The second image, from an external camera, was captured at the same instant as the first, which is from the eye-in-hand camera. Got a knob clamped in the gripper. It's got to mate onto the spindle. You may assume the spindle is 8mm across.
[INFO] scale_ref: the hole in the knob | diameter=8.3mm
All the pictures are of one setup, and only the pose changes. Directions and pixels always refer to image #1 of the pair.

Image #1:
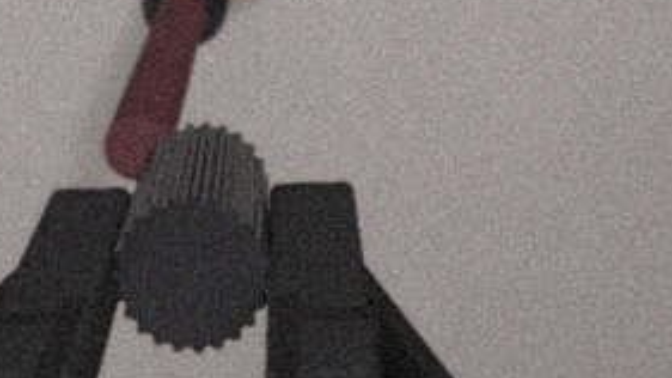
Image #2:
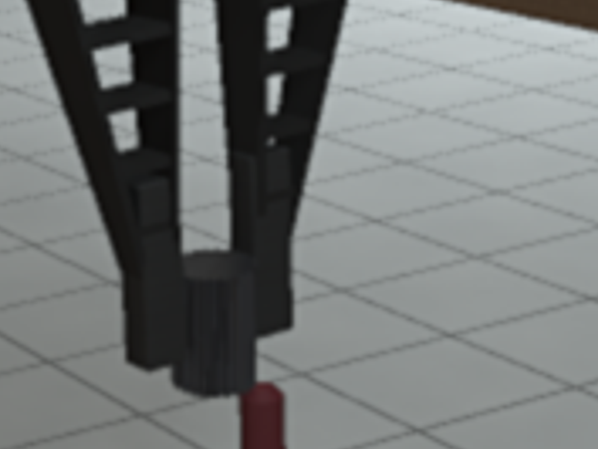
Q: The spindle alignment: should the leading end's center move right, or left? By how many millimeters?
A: 8 mm left
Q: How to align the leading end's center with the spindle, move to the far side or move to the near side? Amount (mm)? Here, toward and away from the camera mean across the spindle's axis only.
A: 1 mm to the near side
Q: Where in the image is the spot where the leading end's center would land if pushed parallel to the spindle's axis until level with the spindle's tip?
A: (205, 178)

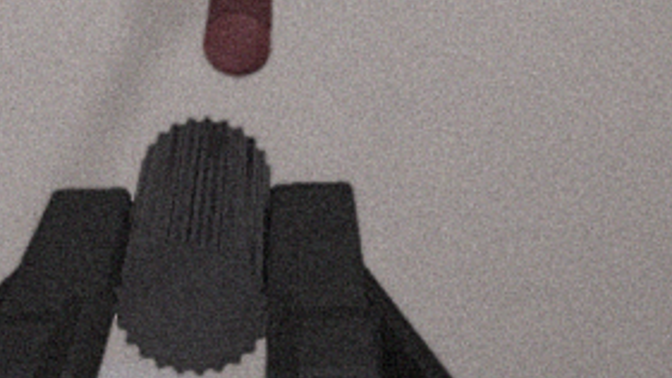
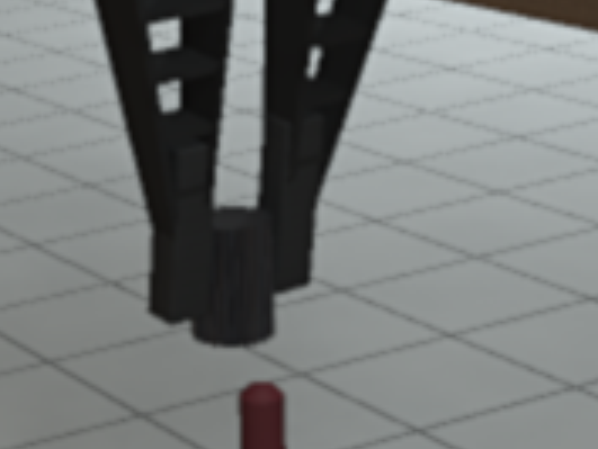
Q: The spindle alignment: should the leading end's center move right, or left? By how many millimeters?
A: 2 mm right
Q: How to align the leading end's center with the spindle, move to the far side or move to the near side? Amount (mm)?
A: 13 mm to the near side
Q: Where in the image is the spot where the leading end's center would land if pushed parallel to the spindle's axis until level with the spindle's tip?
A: (208, 149)

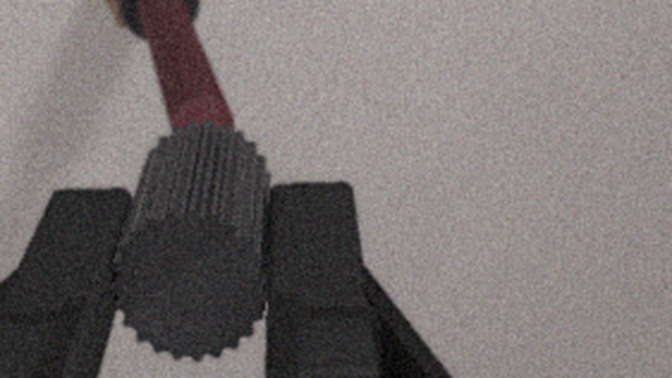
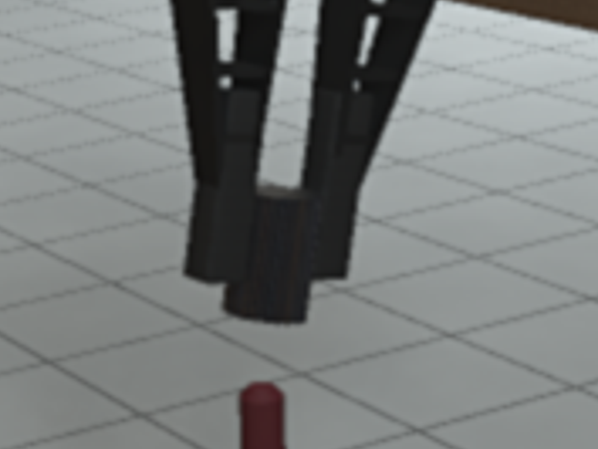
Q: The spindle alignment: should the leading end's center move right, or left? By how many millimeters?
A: 2 mm right
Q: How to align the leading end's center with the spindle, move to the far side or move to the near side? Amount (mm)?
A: 0 mm
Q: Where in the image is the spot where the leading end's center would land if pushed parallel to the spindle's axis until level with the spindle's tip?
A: (192, 139)

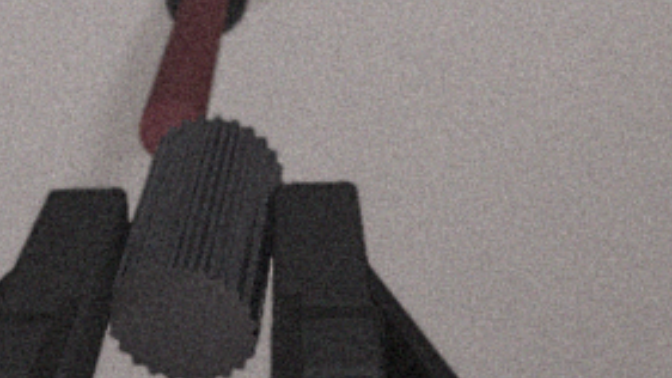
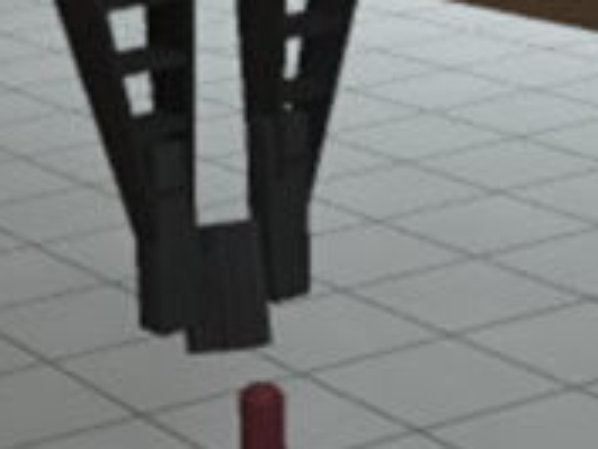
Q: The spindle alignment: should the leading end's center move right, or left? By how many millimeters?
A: 6 mm left
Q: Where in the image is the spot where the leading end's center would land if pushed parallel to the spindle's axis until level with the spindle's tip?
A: (222, 139)

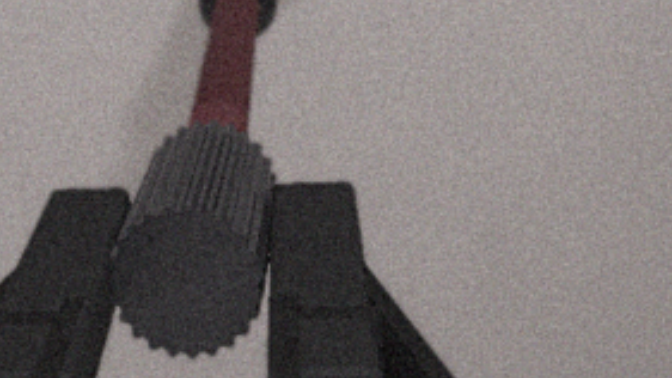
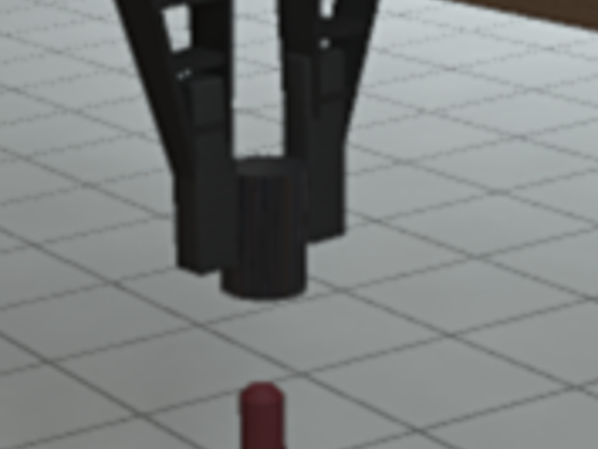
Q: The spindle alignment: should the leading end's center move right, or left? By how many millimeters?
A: 0 mm
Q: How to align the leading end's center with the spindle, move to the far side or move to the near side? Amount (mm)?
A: 2 mm to the far side
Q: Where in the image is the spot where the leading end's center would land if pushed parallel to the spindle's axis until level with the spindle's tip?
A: (221, 120)
